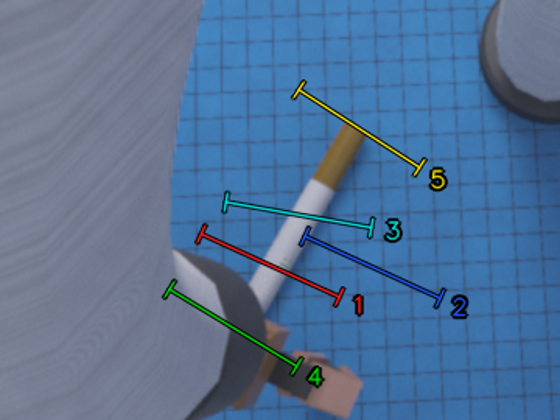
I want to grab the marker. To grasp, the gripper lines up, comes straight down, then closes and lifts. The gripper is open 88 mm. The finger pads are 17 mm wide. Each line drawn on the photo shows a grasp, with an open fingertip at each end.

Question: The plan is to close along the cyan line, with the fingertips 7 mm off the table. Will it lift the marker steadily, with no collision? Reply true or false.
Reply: true
